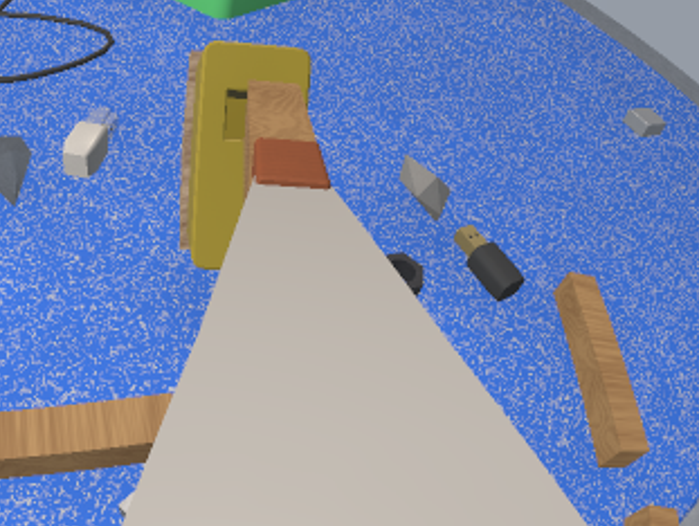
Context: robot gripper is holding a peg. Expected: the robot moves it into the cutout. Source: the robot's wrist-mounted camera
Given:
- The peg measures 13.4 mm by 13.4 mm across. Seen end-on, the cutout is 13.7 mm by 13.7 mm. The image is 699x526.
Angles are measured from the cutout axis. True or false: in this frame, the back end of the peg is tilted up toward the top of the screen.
False

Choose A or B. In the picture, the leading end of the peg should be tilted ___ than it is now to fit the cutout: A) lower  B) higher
A

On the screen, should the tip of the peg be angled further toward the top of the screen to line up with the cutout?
No

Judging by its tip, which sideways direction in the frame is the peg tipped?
Right

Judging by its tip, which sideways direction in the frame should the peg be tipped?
Left

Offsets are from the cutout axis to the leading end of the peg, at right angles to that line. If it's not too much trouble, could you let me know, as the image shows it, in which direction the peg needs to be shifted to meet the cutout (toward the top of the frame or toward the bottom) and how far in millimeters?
Toward the bottom of the frame, 2.7 mm

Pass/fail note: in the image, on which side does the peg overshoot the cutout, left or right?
Right
